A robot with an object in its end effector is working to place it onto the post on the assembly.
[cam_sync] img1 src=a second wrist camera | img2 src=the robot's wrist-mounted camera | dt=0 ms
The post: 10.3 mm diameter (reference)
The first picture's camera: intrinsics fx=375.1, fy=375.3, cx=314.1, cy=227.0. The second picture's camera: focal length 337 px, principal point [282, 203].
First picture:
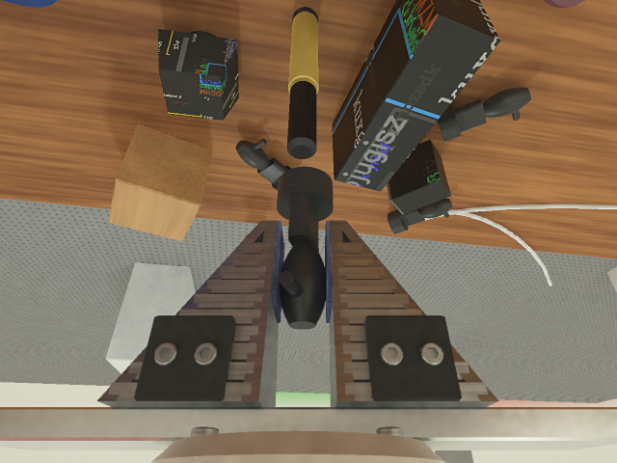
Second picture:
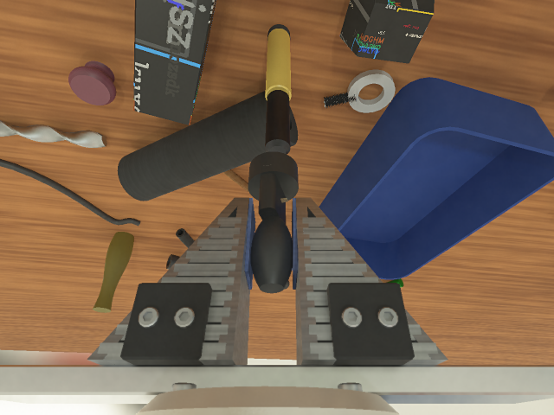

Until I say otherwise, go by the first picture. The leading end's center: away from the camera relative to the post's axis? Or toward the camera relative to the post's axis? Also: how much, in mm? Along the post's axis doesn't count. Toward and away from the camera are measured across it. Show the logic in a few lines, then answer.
The first picture: leading end at [305, 184], post at [301, 152]
The second picture: leading end at [273, 168], post at [277, 151]
Let g be the gap along the axis, d the offset away from the first picture's camera, and s the offset to the right in the first picture
s ≈ 1.5 mm
In the first picture it looks 10.2 mm out along the axis: 0.7 g + 0.72 d - 0.01 s = 10.2
In the second picture it looks 6.2 mm out along the axis: 0.72 g - 0.69 d - 0.01 s = 6.2
Solving: g = 11.5 mm, d = 3.0 mm
Answer: Away, 3.0 mm
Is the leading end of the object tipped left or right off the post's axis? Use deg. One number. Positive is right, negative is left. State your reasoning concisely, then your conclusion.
Leading end at [305, 184]
30 mm back along its center line: [303, 265]
If it were straight, that would be at [304, 263]
The difference has a component of 0.3 px left
At about 3.48 px/mm, that's 0.3 / 3.48 = 0.1 mm
Its rear end leans asin(0.1 / 30) = 0° that way
Answer: 0
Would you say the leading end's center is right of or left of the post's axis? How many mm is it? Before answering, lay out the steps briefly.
Leading end at [305, 184], post at [301, 152]
Gap along the axis ≈ 11.6 mm
Pushed straight on, it lands at [305, 158]
Its miss has a component of 4.3 px right
Scale that way ≈ 2.9 px/mm
Offset = 4.3 / 2.9 = 1.5 mm
Answer: Right, 1.5 mm
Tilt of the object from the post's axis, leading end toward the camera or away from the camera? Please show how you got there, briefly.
Leading end at [305, 184]
30 mm back along its center line: [303, 265]
If it were straight, that would be at [304, 263]
The difference has a component of 2.4 px away from the camera
At about 1.69 px/mm, that's 2.4 / 1.69 = 1.4 mm
Its rear end leans asin(1.4 / 30) = 3° that way, so its leading end points toward the camera
Answer: Toward
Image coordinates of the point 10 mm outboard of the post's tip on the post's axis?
[301, 174]
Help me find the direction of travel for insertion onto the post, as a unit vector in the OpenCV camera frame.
[0.00, -0.82, 0.57]
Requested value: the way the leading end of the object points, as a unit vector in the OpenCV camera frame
[0.00, -0.85, 0.53]
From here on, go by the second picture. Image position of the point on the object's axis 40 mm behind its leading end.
[272, 265]
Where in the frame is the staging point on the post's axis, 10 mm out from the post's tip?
[277, 170]
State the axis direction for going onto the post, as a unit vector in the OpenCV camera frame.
[0.00, -0.82, 0.57]
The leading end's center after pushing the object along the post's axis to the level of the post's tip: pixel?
[274, 146]
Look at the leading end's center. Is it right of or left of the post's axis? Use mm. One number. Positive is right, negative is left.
-1.5
